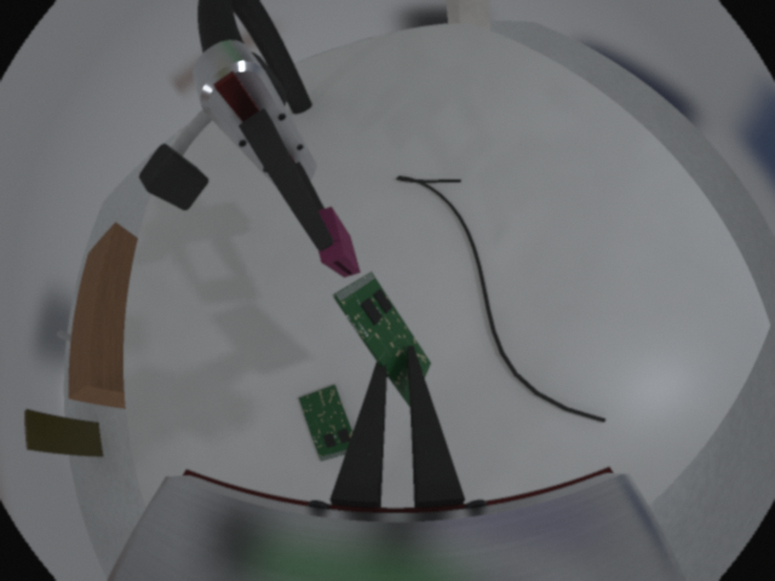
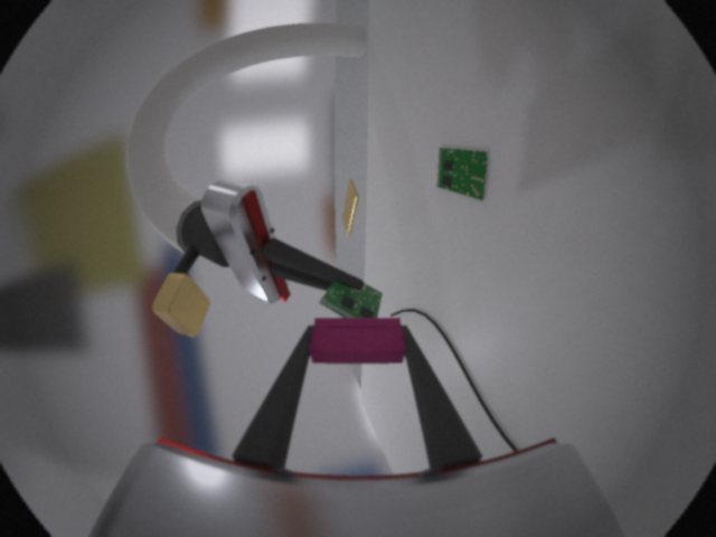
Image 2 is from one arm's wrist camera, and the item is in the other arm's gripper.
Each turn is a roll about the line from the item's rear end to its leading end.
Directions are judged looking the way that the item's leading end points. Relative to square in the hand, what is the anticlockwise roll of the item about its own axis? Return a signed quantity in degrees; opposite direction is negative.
23
